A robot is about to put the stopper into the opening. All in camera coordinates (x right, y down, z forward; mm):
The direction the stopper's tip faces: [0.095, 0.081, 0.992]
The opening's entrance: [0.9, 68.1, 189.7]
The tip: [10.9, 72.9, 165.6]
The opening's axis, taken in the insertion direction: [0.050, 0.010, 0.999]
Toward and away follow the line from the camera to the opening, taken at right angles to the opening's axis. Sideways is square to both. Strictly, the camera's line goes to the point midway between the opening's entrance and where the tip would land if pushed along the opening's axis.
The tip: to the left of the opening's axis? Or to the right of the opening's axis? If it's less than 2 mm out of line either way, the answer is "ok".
Right

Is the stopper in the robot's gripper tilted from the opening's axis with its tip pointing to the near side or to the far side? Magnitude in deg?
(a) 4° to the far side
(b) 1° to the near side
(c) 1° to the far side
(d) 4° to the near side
a

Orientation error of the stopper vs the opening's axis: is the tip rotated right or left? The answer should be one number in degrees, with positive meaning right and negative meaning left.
3

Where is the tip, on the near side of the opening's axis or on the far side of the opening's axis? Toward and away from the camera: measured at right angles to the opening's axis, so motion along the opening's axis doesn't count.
Far side
